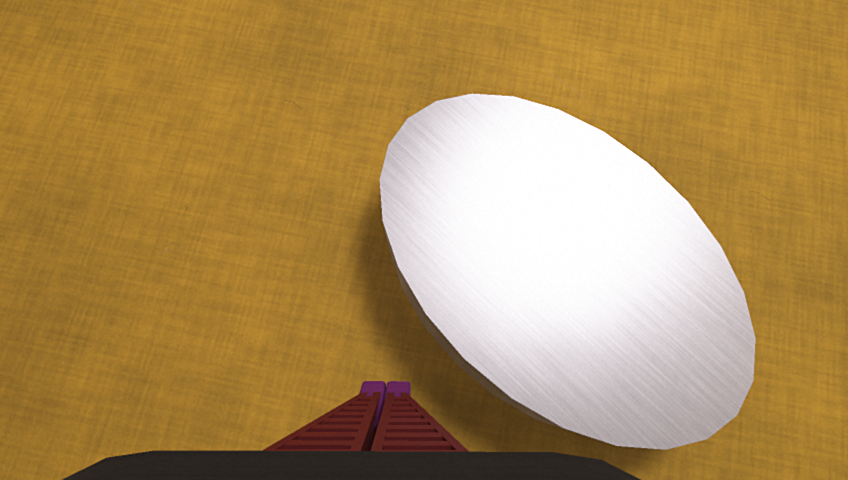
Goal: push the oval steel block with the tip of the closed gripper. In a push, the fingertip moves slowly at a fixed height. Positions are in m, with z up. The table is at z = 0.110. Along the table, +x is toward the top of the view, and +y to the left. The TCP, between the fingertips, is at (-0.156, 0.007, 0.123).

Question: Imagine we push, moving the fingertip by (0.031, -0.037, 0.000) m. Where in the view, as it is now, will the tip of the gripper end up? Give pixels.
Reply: (503, 308)

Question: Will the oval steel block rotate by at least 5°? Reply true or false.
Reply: false

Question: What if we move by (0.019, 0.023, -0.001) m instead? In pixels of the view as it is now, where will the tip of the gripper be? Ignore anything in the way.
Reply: (313, 348)
